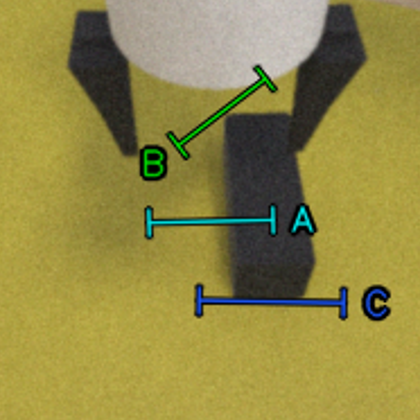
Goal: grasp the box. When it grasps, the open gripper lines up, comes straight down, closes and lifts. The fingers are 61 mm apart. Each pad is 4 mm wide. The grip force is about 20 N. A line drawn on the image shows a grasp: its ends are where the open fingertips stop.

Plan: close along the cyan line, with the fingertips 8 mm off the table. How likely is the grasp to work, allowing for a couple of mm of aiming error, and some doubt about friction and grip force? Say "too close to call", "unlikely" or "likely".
unlikely
